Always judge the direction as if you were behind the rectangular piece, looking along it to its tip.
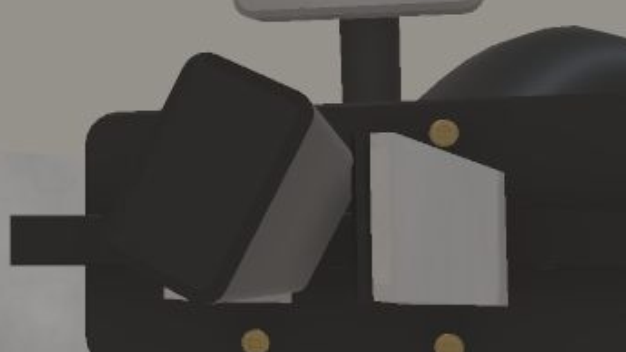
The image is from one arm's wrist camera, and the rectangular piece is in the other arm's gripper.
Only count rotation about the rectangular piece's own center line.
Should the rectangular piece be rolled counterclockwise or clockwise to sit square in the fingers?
clockwise
